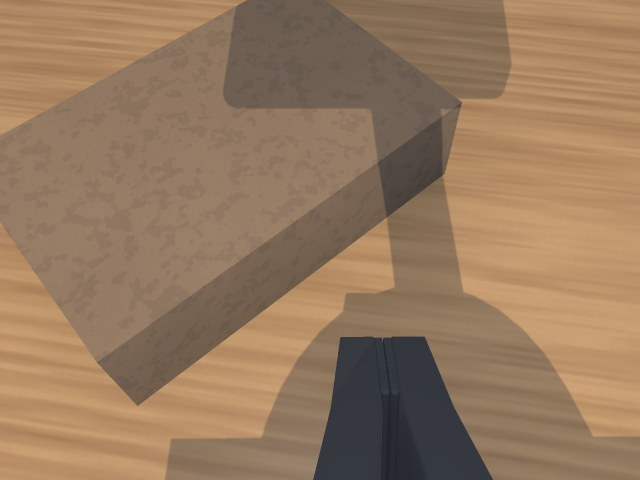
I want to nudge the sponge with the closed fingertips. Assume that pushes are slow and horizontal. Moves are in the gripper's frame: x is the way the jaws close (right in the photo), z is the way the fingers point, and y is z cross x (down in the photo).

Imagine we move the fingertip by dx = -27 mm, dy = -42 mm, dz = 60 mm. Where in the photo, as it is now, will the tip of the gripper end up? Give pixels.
[271, 128]

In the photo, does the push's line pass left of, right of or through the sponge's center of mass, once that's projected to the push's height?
Right of it

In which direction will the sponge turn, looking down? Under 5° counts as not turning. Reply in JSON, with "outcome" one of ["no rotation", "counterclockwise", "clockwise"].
{"outcome": "counterclockwise"}
